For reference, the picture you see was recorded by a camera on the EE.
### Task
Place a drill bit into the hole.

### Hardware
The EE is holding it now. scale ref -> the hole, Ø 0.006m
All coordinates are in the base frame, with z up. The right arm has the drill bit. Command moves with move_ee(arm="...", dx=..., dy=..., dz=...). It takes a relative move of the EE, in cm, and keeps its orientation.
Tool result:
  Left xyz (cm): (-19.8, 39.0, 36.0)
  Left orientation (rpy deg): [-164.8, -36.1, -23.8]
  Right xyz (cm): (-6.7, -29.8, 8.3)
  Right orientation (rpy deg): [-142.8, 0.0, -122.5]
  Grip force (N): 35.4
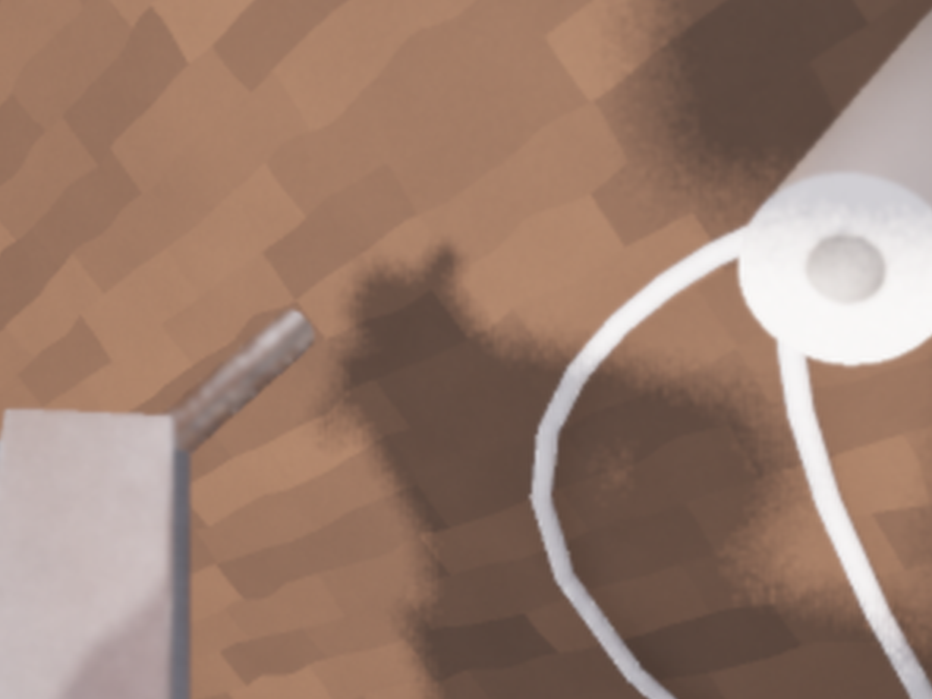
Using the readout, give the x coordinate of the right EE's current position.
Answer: -6.7
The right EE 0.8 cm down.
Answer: move_ee(arm="right", dx=0.0, dy=0.0, dz=-0.8)
